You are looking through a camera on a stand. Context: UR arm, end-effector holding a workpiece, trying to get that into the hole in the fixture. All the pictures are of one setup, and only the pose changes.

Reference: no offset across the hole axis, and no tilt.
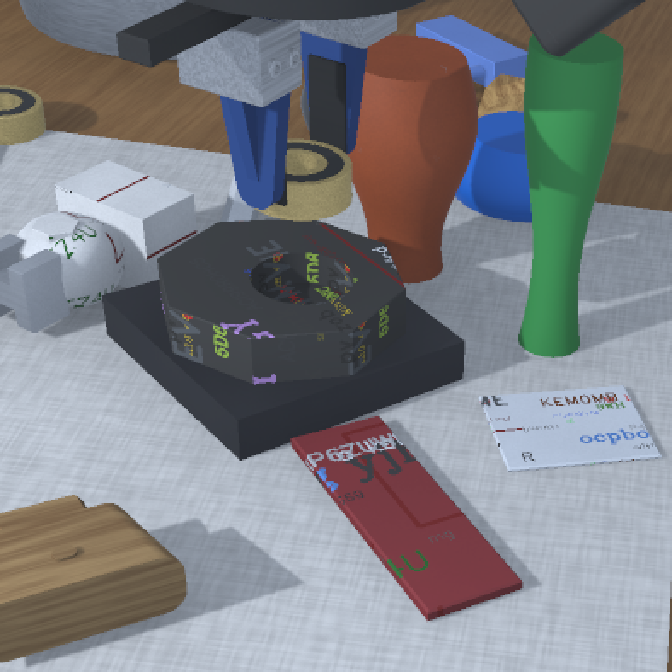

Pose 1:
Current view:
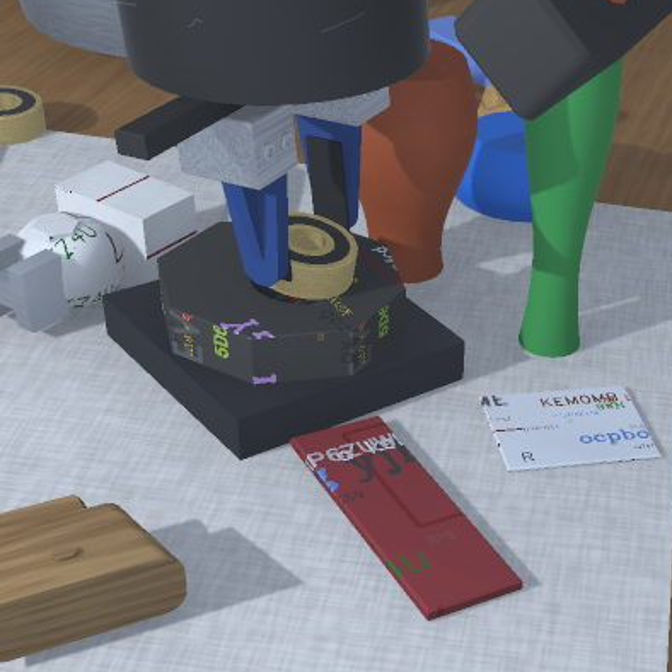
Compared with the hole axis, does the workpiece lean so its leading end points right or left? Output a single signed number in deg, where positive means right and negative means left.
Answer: -9
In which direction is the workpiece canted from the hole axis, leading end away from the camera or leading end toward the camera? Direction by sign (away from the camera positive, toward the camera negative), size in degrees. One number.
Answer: 4

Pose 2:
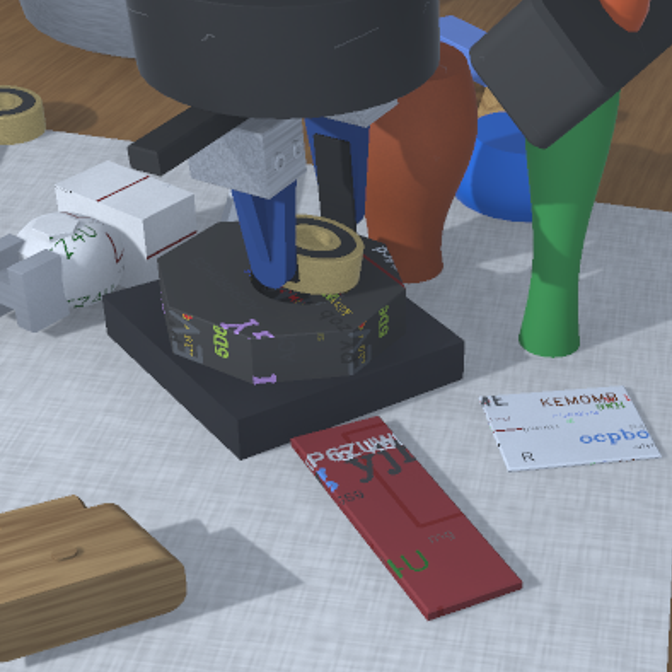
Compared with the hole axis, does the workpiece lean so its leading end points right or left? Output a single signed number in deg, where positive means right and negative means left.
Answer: -8
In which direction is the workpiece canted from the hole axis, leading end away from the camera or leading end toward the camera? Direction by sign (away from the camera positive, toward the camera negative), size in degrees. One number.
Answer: -2
